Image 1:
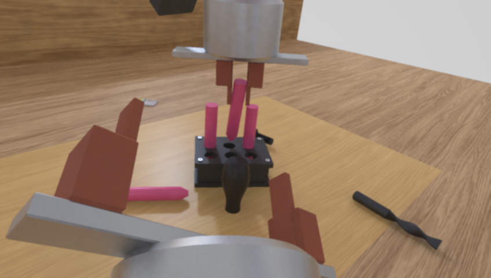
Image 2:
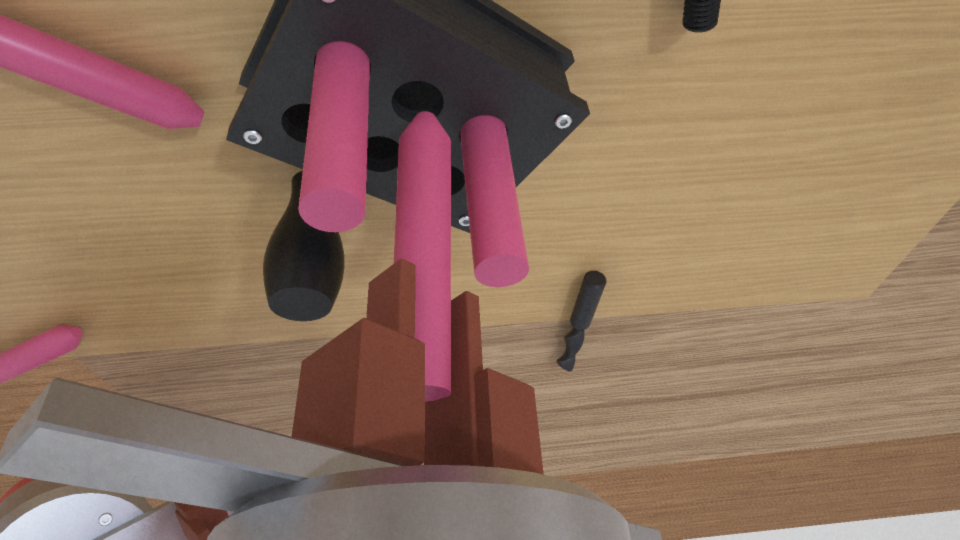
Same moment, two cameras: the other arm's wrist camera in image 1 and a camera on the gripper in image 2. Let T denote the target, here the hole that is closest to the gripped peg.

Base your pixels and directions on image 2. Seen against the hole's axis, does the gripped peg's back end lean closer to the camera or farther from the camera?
Farther

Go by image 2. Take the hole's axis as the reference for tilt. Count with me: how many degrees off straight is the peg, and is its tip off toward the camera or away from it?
10.1 degrees, toward the camera.

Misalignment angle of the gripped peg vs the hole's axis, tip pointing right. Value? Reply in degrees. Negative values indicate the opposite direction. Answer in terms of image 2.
+3.3

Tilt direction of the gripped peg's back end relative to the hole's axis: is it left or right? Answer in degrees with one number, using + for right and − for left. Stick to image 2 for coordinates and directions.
-3.3
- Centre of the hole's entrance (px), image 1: [229, 145]
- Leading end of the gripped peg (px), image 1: [230, 139]
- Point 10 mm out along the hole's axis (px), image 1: [229, 137]
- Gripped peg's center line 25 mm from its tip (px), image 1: [233, 121]
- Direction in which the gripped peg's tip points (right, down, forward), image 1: [-0.16, 0.79, 0.60]
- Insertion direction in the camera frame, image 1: [-0.09, 0.88, 0.46]
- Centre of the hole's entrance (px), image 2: [417, 102]
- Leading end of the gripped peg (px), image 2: [425, 118]
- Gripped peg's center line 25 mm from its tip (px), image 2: [423, 199]
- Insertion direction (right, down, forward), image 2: [-0.09, -0.80, 0.59]
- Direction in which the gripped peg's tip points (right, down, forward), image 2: [-0.02, -0.90, 0.44]
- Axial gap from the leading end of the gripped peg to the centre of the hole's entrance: 6.8 mm
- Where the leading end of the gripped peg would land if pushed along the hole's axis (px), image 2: [424, 101]
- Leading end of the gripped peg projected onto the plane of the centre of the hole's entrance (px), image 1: [230, 145]
